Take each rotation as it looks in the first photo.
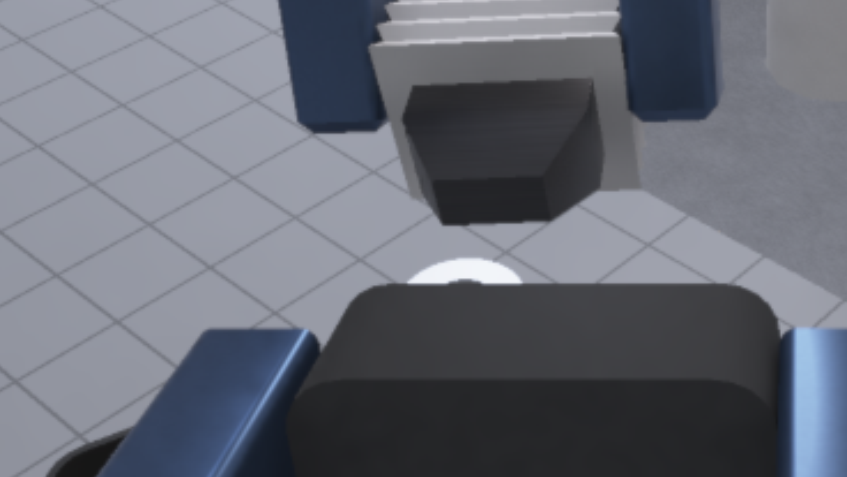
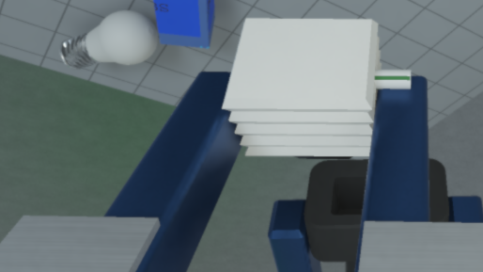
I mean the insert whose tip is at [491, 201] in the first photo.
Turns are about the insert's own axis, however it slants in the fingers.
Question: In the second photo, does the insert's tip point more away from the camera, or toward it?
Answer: Away
